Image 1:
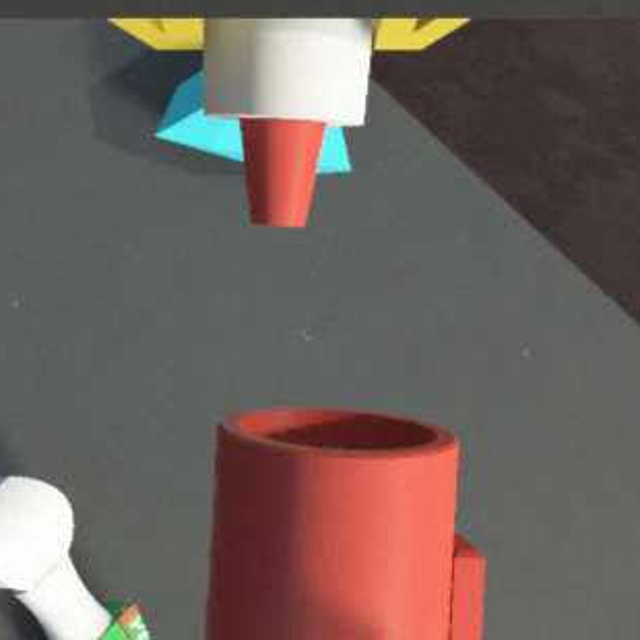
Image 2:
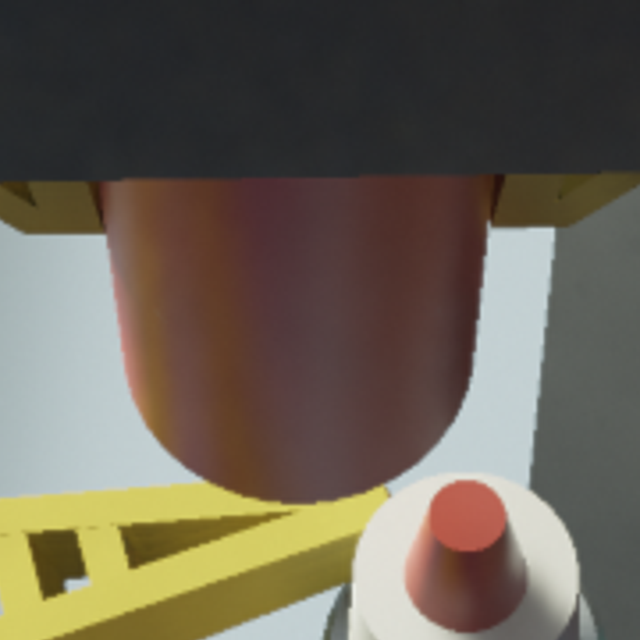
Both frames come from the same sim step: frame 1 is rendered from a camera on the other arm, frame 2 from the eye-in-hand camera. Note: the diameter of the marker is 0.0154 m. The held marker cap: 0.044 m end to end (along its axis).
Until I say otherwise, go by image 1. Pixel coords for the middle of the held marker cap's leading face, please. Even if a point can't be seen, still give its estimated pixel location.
(337, 428)
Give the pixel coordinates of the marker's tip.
(277, 224)
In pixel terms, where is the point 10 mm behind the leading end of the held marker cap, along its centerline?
(330, 556)
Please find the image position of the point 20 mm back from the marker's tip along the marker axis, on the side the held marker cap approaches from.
(265, 462)
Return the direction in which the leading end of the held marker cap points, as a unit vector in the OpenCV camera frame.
[0.06, -1.00, 0.07]
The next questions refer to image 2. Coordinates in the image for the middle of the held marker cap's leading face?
(298, 346)
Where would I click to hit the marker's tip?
(466, 515)
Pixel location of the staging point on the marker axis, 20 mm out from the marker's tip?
(470, 359)
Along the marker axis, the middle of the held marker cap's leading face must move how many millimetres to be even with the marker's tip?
16 mm
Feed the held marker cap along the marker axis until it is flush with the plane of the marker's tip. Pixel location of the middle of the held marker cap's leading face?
(310, 467)
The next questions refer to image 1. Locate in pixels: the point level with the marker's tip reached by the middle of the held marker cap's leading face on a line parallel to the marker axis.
(346, 230)
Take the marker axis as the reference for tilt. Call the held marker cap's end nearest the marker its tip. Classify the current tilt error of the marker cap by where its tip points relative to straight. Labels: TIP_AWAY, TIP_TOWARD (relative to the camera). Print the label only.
TIP_TOWARD
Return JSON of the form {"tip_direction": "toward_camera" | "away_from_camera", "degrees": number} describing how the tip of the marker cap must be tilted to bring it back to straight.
{"tip_direction": "away_from_camera", "degrees": 2.2}
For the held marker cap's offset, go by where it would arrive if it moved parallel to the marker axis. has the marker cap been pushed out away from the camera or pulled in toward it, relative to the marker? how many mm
pulled in toward the camera, 8 mm
